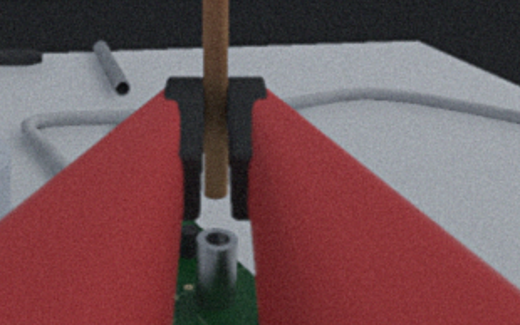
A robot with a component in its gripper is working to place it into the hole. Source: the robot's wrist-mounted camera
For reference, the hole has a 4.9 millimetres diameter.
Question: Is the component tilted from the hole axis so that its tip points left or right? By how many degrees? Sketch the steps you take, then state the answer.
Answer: Tip at (215, 193)
30 mm back along its center line: (215, 38)
If it were straight, that would be at (222, 38)
The difference has a component of 6.8 px left
At about 5.49 px/mm, that's 6.8 / 5.49 = 1.2 mm
Its top leans asin(1.2 / 30) = 2° that way, so its tip points right
So: right, 2°
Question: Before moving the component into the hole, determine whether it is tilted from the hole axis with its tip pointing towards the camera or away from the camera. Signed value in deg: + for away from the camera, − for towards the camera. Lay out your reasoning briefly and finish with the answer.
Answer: If it were straight, the component would be seen about 63° from end-on
It's seen about 63° from end-on
Its top leans 63 - 63 = 0°
So: 0
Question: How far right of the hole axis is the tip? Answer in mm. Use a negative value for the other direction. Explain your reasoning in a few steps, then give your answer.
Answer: Tip at (215, 193), hole at (217, 238)
Gap along the axis ≈ 9.9 mm
Pushed straight in, it lands at (213, 243)
Its miss has a component of 3.8 px left
Scale that way ≈ 5.23 px/mm
Offset = 3.8 / 5.23 = 0.7 mm
So: -0.7
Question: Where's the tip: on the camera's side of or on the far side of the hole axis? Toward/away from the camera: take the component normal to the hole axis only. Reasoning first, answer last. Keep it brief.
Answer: Tip at (215, 193), hole at (217, 238)
Gap along the axis ≈ 9.9 mm
Pushed straight in, it lands at (213, 243)
Its miss has a component of 4.4 px towards the camera
Scale that way ≈ 2.86 px/mm
Offset = 4.4 / 2.86 = 1.5 mm
So: camera's side
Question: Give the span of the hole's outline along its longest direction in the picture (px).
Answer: 25 px
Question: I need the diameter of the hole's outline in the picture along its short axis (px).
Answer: 14 px
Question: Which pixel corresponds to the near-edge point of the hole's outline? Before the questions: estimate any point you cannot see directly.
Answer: (217, 245)
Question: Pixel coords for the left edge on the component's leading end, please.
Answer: (203, 193)
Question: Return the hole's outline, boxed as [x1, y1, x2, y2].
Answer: [204, 232, 230, 245]
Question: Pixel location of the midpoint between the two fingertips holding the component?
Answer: (215, 99)
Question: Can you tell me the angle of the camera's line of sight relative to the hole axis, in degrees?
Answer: 60°
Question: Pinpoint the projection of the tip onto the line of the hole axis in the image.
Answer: (219, 190)
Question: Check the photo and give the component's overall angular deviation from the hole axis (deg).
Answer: 2°
